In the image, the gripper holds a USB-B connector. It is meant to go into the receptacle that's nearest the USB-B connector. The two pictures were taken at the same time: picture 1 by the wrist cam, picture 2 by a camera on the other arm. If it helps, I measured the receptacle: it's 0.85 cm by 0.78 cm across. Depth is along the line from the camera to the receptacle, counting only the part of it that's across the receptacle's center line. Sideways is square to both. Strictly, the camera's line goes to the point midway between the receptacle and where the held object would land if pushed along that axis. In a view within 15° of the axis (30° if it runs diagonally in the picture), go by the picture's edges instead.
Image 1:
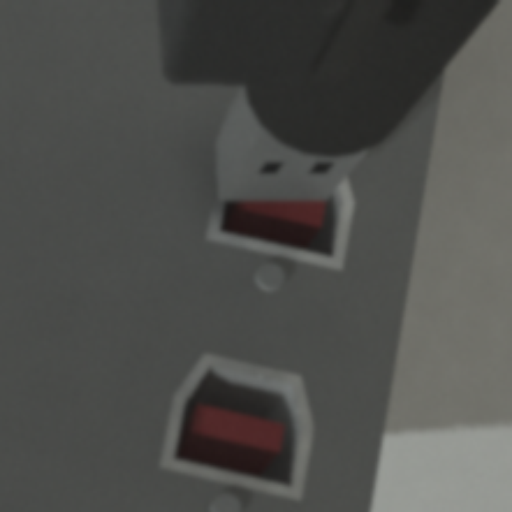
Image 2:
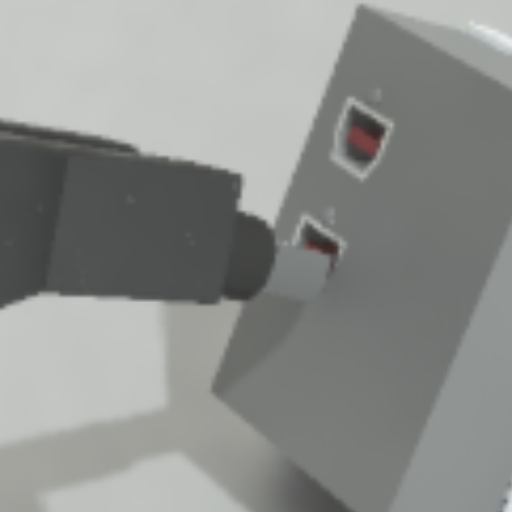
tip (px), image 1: [269, 154]
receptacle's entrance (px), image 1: [284, 199]
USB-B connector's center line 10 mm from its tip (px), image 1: [314, 89]
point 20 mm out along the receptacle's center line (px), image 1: [385, 32]
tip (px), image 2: [307, 275]
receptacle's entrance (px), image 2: [313, 256]
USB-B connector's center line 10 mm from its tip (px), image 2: [258, 261]
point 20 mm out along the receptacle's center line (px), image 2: [208, 245]
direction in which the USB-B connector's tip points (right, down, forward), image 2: [0.60, 0.16, 0.78]
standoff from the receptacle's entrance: 2.0 mm
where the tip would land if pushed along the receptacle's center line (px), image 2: [317, 276]
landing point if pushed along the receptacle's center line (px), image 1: [261, 168]
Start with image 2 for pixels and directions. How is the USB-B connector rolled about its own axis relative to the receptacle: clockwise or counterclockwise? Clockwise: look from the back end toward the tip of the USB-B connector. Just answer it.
counterclockwise
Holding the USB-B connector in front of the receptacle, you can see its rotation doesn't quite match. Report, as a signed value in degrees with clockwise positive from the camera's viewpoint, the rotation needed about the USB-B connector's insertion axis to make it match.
+14 degrees
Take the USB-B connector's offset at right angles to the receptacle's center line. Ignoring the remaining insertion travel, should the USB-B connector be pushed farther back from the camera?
Yes.
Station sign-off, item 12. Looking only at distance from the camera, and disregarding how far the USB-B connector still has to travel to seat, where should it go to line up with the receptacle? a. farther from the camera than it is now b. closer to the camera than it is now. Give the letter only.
a
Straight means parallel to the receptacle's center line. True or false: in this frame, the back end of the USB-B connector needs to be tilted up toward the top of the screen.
False
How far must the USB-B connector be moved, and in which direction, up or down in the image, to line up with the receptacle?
2.7 mm up
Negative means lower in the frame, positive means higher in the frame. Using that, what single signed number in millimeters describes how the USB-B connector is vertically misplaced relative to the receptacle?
-2.7 mm
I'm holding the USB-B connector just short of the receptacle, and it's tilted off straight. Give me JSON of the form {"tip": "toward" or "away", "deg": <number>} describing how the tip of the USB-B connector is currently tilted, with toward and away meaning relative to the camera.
{"tip": "away", "deg": 2}
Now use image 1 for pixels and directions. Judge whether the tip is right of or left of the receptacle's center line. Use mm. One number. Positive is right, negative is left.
-2.6
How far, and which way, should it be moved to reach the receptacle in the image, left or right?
2.6 mm right
